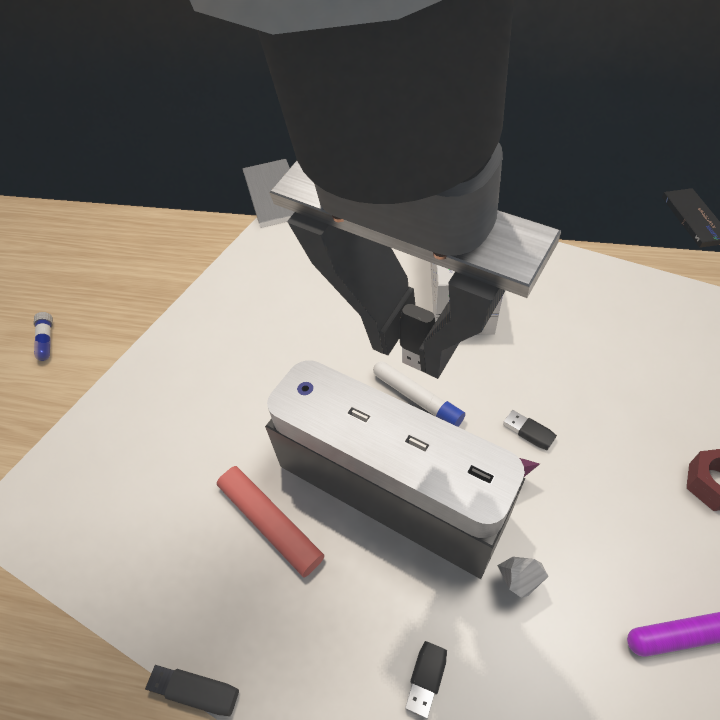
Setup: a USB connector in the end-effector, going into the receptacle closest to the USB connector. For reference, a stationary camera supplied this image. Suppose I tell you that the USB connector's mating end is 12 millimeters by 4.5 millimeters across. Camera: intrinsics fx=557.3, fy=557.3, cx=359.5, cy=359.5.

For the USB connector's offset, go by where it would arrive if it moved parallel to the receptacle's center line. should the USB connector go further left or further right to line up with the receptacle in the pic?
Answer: further right
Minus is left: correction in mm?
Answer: 2 mm
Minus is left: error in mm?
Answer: -2 mm
